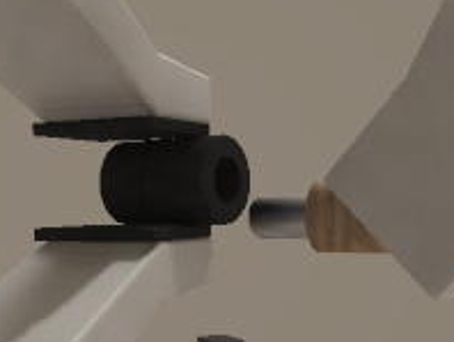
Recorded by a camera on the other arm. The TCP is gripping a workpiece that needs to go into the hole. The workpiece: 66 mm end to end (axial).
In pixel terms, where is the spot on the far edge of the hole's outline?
(240, 179)
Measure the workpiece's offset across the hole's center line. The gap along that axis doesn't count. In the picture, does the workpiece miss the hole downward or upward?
It misses downward in the picture.
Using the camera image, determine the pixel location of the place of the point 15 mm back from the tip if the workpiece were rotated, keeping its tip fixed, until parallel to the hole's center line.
(337, 216)
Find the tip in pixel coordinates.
(260, 217)
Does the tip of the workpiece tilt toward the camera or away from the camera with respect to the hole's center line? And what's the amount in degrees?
Away, 6.0 degrees
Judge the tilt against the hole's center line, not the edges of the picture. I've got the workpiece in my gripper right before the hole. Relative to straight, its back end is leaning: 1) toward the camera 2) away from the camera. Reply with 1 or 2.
1
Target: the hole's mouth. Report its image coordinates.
(227, 179)
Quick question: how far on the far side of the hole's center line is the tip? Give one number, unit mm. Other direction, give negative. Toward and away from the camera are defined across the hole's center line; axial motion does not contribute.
3
